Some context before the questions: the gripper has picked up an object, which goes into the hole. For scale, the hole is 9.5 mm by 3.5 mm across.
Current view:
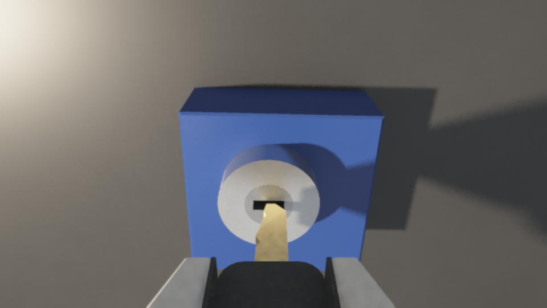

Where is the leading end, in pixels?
(270, 207)
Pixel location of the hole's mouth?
(268, 205)
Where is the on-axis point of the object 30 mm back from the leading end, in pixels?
(271, 294)
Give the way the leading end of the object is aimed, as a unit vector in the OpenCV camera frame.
[0.00, -0.56, 0.83]
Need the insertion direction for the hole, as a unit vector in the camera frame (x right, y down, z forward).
[0.00, -0.44, 0.90]
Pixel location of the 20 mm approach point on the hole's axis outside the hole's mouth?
(268, 249)
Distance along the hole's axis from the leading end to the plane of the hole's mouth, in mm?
1.4 mm
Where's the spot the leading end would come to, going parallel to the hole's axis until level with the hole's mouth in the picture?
(270, 204)
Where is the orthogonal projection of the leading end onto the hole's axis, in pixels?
(268, 207)
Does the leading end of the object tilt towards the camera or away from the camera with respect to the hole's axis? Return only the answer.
Towards
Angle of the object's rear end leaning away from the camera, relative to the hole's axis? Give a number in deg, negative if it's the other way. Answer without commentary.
8
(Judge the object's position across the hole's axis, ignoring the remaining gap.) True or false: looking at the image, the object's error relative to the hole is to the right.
True
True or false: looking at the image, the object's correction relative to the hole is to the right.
False
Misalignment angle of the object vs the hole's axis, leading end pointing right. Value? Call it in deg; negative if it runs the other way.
0
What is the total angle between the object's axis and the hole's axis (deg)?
8 degrees
